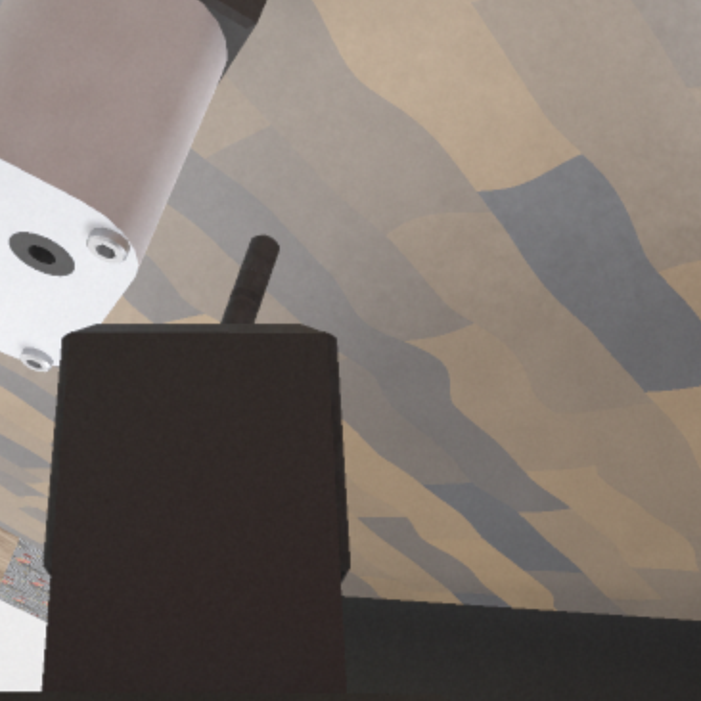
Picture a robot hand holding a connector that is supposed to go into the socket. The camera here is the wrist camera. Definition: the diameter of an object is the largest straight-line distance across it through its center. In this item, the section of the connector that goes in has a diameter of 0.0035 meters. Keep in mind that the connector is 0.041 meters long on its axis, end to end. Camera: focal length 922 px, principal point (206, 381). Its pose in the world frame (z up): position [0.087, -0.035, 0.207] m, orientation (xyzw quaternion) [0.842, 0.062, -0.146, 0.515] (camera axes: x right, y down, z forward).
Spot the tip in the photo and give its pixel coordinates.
(266, 241)

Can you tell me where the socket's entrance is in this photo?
(41, 254)

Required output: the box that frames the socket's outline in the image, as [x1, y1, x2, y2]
[28, 245, 55, 263]

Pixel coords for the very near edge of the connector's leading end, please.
(270, 236)

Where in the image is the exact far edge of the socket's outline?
(40, 261)

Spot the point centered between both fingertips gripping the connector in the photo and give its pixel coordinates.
(200, 391)

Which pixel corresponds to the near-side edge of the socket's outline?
(43, 247)

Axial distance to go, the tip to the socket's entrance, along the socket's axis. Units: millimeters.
3.4 mm

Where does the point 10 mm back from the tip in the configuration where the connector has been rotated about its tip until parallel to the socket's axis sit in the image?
(240, 313)

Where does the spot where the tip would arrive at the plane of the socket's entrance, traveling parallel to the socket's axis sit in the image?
(274, 218)

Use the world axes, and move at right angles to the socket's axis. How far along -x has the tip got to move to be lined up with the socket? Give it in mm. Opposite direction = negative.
33.8

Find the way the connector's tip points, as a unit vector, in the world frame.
[0.00, 0.02, -1.00]

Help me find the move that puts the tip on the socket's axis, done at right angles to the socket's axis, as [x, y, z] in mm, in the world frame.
[-33.8, -20.5, 0.0]

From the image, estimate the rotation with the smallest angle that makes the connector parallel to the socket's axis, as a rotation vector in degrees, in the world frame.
[-1, 0, 0]

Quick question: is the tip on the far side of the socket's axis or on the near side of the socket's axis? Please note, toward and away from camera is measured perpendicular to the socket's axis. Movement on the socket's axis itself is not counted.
Near side

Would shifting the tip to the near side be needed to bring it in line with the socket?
No

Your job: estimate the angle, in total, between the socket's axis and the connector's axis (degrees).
1 degree
